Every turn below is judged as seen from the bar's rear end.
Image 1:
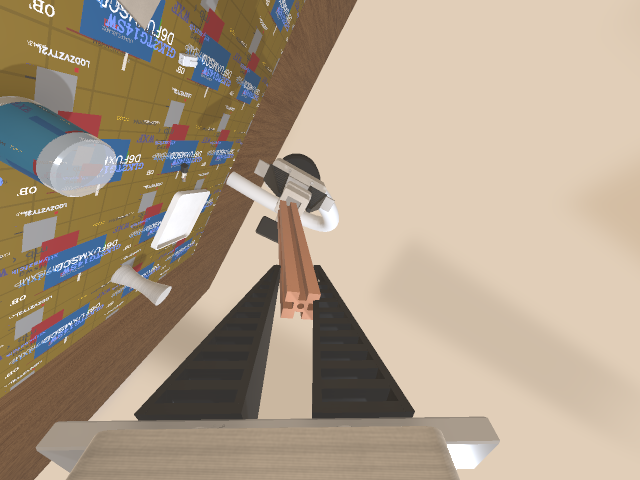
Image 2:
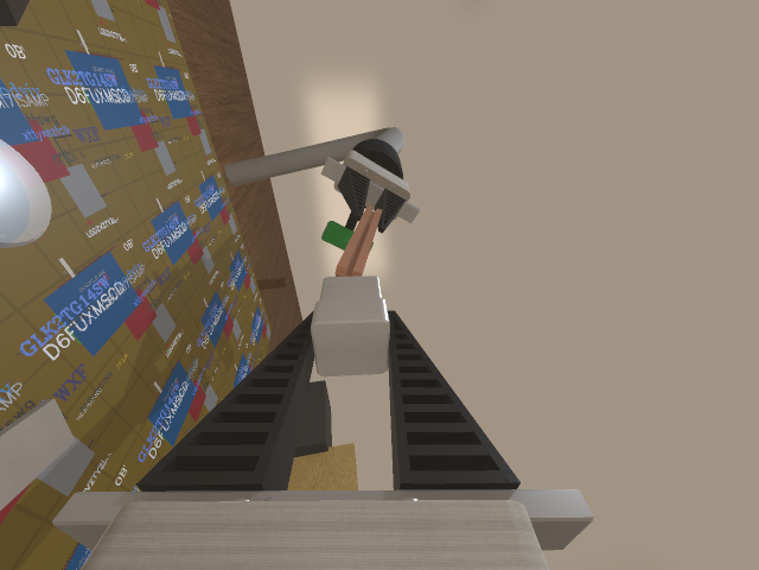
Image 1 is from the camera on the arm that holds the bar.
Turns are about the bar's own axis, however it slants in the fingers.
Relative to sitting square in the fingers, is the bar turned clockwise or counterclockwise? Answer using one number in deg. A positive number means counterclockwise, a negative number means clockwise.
-13
